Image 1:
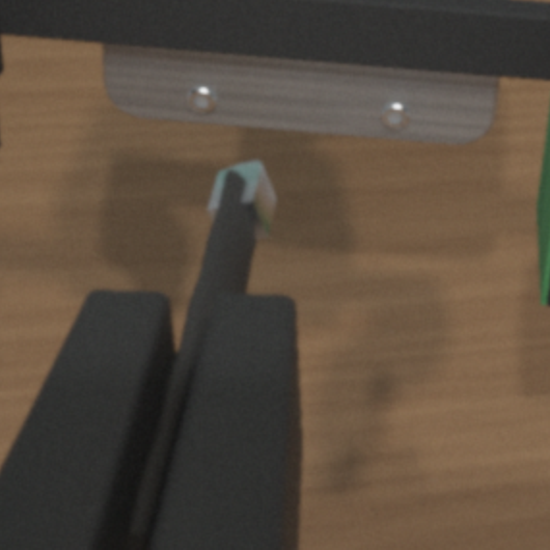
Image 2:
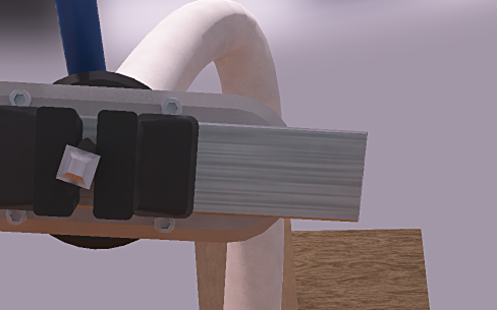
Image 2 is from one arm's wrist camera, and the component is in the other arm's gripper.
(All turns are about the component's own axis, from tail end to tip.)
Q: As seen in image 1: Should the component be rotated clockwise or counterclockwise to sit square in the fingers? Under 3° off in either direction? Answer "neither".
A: clockwise
